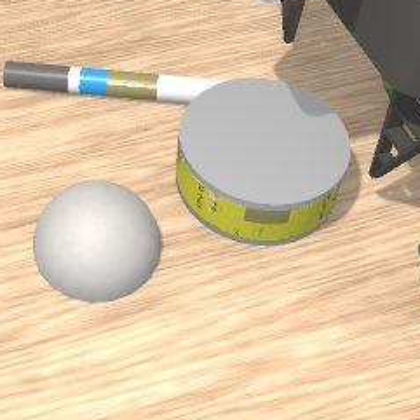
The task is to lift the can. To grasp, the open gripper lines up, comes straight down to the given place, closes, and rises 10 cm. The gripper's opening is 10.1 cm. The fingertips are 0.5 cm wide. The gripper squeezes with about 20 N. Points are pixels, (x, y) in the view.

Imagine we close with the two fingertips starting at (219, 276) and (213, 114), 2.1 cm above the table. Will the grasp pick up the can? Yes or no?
No
